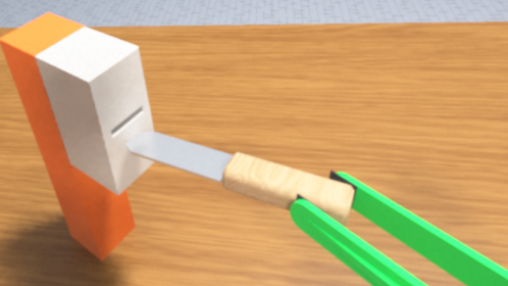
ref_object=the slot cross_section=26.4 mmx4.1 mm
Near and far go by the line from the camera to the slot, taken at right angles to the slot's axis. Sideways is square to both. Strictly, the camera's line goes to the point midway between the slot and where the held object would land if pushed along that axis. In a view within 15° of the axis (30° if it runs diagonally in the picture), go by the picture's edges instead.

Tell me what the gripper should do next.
Swing the gripped putty knife's back end 9 degrees down in the image and 8 degrees closer to the camera, pivoting on its tip. Turn it 10 degrees counterclockwise, as seen from its back end. Shift the gripped putty knife 9 mm up in the image and 9 mm closer to the camera. Then push it straight in.
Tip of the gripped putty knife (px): [131, 138]
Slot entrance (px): [128, 120]
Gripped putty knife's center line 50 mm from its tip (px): [204, 161]
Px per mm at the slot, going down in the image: 1.7
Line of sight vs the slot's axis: 52 degrees
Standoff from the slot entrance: 2 mm
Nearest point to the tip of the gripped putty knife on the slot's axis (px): [130, 121]
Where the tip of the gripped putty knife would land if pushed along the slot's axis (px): [129, 137]
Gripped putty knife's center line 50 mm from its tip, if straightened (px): [194, 173]
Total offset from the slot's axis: 13 mm
